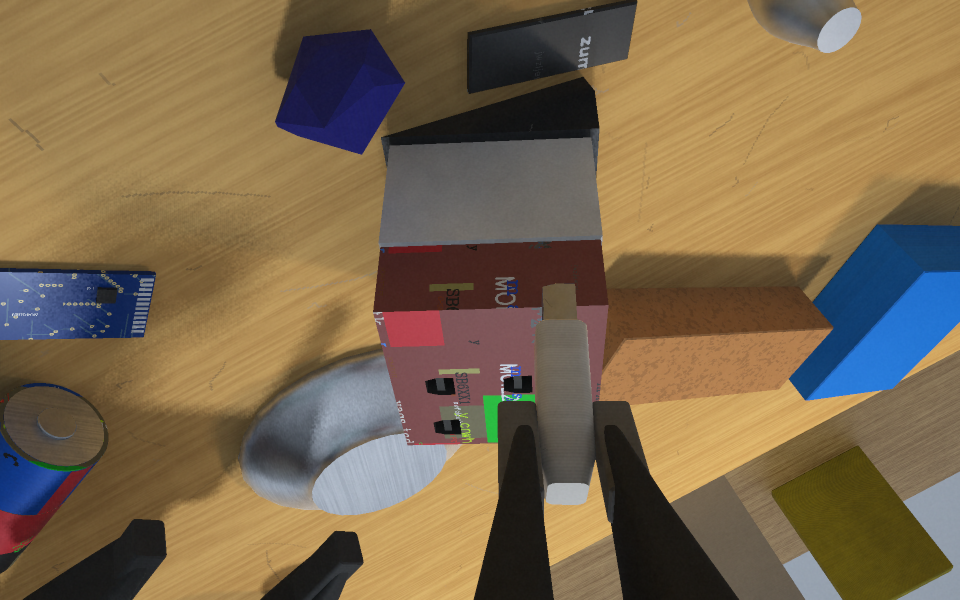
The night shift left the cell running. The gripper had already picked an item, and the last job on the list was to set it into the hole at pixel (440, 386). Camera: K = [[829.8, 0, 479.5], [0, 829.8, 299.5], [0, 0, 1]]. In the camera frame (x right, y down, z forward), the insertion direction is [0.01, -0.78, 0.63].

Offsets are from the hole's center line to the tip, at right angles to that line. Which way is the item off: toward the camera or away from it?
Toward the camera, 44.3 mm.
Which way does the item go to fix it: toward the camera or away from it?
Away from the camera, 44.3 mm.
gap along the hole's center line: 3.1 mm
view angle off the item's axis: 53.3°
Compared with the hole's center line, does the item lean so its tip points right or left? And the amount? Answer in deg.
right, 0.7°
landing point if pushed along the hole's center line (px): (557, 283)
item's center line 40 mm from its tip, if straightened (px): (568, 447)
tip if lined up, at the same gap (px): (439, 396)
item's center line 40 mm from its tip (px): (565, 451)
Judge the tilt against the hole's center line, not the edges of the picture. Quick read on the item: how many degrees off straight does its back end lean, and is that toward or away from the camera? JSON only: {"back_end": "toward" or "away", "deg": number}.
{"back_end": "away", "deg": 2.5}
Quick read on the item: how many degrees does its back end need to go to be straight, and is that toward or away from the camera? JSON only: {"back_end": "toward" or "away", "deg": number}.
{"back_end": "toward", "deg": 2.5}
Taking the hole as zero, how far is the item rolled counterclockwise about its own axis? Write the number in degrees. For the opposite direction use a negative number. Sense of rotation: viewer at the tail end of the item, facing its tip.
-2.6
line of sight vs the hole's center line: 57.2°
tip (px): (557, 293)
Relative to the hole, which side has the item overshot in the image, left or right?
Right
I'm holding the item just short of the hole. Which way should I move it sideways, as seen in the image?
Left.
